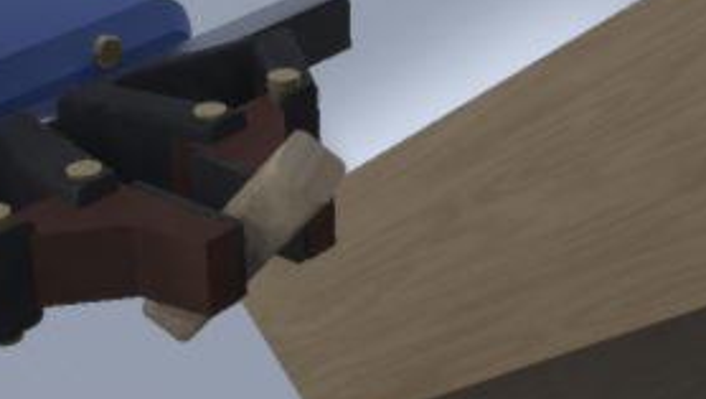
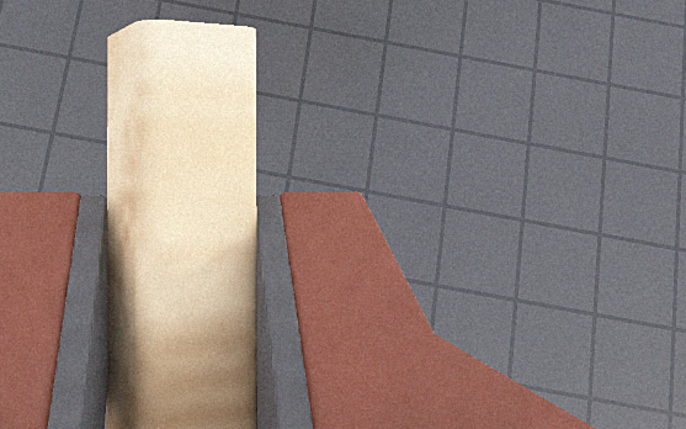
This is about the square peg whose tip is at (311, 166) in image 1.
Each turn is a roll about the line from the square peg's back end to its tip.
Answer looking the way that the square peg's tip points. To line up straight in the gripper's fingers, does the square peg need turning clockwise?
no
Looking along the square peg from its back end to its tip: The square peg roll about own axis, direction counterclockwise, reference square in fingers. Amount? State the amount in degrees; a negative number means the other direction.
-23
